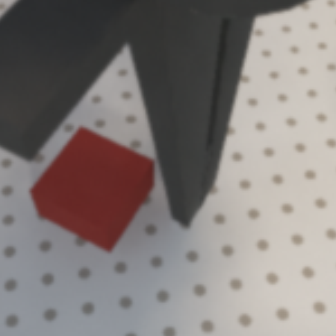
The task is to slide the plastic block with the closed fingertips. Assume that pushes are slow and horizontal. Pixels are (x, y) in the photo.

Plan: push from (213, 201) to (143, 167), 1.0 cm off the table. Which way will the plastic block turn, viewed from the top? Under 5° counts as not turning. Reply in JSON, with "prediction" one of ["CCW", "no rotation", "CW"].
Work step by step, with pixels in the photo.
In the photo, it goes mostly left.
The center of mass is at (95, 188). Projected to the push's height, it's at (94, 184).
The push's line passes above the center of mass.
Pushing left, above the center of mass, turns it counterclockwise.
Answer: {"prediction": "CCW"}
